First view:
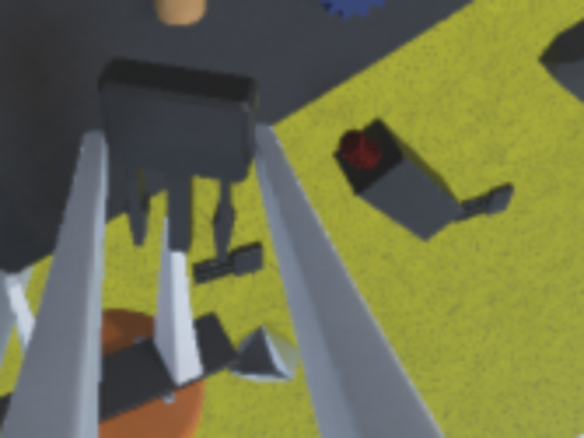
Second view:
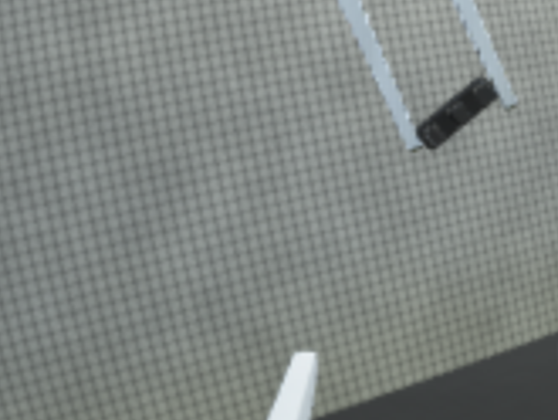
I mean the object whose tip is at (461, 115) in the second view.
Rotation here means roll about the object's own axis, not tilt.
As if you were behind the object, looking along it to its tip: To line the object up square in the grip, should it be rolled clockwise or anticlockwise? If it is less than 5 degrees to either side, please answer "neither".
Anticlockwise

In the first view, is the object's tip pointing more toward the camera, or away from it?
Away

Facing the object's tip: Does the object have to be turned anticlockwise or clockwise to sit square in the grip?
Clockwise

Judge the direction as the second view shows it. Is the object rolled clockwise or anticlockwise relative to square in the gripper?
Anticlockwise

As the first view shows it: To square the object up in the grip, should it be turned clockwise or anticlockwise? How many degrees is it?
Anticlockwise, 16.0 degrees
